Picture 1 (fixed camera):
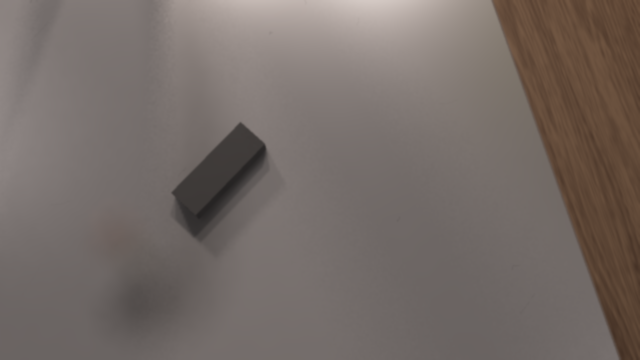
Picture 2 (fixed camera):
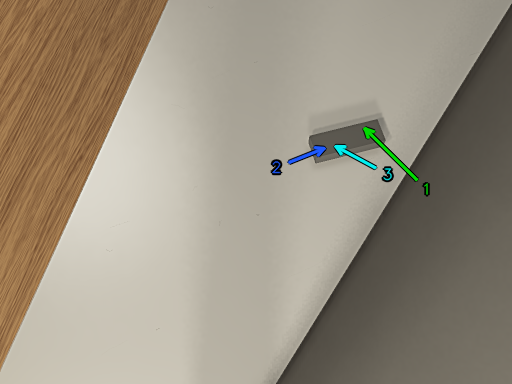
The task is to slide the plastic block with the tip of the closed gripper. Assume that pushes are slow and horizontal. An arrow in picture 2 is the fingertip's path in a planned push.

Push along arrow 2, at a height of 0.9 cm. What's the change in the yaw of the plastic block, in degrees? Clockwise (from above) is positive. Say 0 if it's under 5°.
0
